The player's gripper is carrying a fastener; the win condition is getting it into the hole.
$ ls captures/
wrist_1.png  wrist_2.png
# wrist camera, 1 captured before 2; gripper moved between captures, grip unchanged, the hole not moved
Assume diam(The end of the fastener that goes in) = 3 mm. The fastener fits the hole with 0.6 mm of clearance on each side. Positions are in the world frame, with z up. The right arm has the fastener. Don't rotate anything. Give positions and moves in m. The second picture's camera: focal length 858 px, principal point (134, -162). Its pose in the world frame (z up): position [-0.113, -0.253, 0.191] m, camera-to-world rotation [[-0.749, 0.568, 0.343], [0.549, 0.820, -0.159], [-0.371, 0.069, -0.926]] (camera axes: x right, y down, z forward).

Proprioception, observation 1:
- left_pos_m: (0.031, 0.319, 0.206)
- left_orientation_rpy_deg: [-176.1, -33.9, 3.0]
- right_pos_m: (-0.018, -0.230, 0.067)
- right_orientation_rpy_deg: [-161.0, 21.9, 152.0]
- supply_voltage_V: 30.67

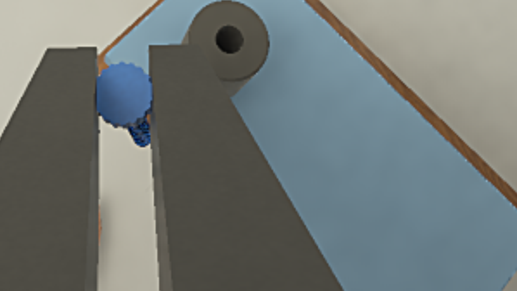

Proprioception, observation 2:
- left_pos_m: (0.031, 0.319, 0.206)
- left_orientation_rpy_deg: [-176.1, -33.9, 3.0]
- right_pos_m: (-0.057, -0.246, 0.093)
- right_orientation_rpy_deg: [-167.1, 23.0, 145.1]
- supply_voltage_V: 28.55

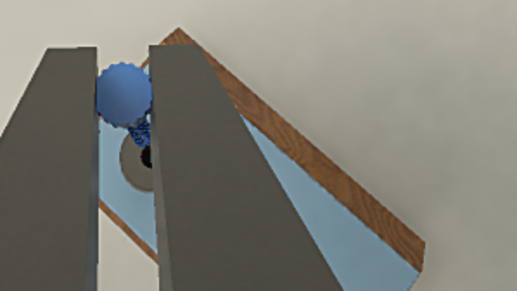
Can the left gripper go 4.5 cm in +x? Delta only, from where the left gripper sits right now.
(0.045, 0.000, 0.000)

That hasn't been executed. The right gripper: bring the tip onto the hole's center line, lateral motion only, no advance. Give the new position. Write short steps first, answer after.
Now at (-0.057, -0.246, 0.093)
Move by (-0.002, 0.001, -0.001)
x: -0.057 - 0.002 = -0.059
y: -0.246 + 0.001 = -0.245
z: 0.093 - 0.001 = 0.092
Answer: (-0.059, -0.245, 0.092)

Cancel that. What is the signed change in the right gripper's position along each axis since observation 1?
(-0.039, -0.016, 0.026)
